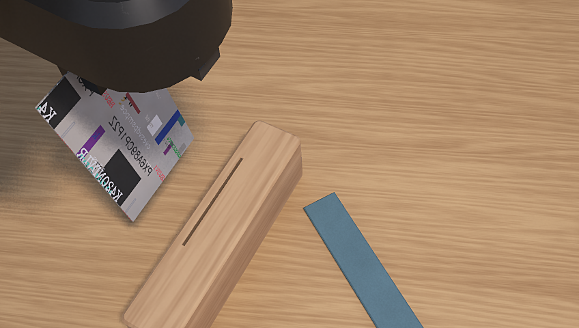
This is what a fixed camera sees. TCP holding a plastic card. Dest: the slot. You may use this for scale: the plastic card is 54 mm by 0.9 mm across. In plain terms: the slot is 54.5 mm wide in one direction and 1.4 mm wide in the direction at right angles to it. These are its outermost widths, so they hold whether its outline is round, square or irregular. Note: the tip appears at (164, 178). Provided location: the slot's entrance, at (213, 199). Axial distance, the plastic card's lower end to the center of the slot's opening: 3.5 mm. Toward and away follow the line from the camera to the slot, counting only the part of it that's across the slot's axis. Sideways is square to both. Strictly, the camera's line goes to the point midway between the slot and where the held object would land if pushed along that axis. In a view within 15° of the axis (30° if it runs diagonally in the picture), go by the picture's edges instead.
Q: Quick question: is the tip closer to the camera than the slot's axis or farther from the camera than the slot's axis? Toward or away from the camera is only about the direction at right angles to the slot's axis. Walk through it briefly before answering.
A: Tip at (164, 178), slot at (213, 199)
Gap along the axis ≈ 3.5 mm
Pushed straight in, it lands at (166, 181)
Its miss has a component of 34.8 px farther from the camera
Scale that way ≈ 1.72 px/mm
Offset = 34.8 / 1.72 = 20.2 mm
Answer: farther
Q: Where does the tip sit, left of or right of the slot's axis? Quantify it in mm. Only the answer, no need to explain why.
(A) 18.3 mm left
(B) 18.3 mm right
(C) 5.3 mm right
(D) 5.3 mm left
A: A
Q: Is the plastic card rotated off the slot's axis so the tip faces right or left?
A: right
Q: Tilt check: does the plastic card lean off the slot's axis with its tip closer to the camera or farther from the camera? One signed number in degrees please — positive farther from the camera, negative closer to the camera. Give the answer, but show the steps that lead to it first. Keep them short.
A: If it were straight, the plastic card would be seen about 32° from end-on
It's seen about 41° from end-on
Its top leans 41 - 32 = 9° farther from the camera, so its tip points closer to the camera
Answer: -9
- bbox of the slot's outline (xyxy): [182, 158, 242, 244]
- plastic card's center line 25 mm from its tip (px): (144, 149)
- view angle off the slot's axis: 29°
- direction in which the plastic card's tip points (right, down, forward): [0.21, 0.57, 0.80]
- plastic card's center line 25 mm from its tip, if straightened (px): (151, 152)
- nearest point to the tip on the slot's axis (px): (212, 196)
